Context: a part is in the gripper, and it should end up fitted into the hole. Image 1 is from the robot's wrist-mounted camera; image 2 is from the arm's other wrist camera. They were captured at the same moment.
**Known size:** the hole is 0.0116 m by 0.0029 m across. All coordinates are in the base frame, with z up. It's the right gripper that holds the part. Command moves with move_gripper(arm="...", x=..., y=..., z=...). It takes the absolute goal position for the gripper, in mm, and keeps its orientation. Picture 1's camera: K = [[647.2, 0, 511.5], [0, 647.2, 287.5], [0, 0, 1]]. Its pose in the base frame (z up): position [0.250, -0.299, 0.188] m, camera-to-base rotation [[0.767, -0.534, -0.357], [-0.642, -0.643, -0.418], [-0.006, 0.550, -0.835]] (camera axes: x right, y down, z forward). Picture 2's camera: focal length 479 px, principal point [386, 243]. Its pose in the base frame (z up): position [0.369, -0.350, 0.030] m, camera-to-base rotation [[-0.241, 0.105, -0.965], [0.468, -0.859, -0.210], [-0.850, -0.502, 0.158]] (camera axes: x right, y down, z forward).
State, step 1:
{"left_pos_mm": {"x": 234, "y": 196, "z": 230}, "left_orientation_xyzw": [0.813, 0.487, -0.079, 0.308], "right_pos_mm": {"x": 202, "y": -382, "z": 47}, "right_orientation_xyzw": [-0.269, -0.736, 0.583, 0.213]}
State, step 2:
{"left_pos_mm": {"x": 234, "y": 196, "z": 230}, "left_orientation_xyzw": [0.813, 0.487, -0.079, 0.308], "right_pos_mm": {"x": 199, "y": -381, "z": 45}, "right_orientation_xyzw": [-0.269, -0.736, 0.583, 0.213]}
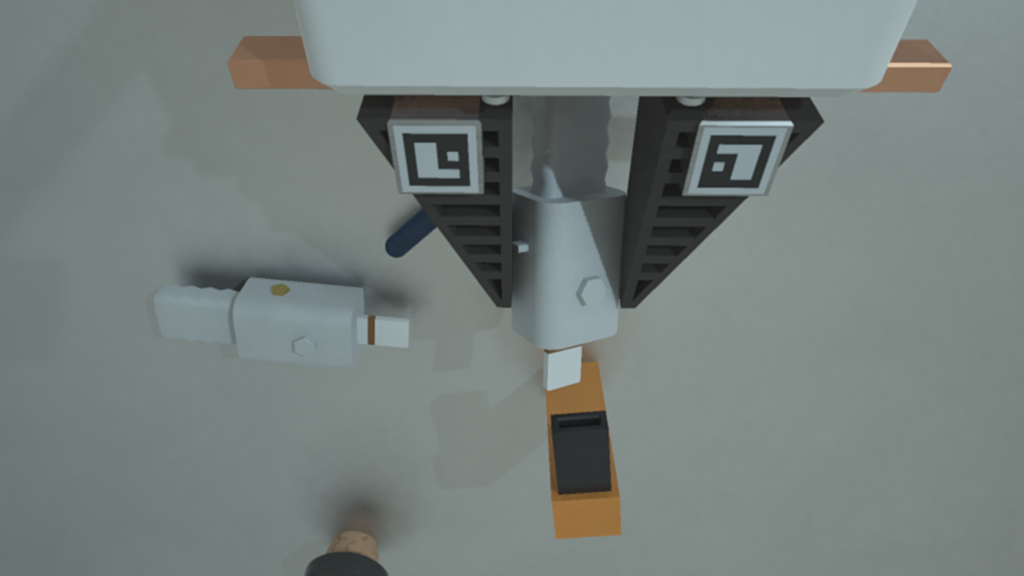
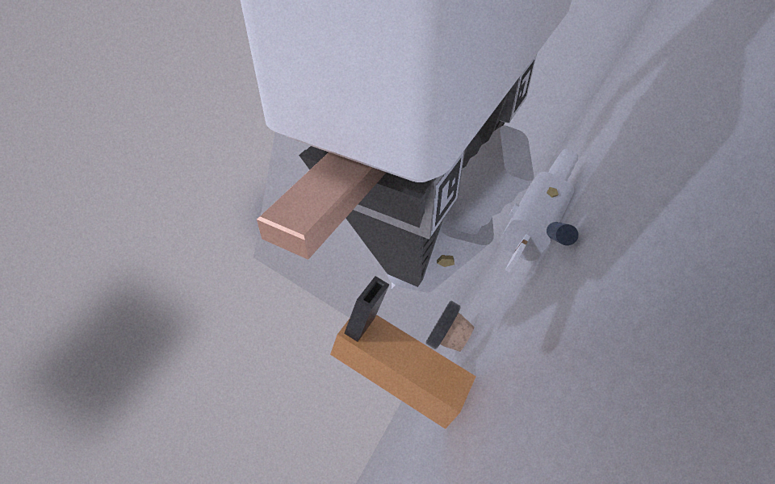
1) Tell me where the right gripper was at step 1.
{"x": 202, "y": -382, "z": 47}

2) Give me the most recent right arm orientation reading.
[-0.269, -0.736, 0.583, 0.213]

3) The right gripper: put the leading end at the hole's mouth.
move_gripper(arm="right", x=197, y=-391, z=50)
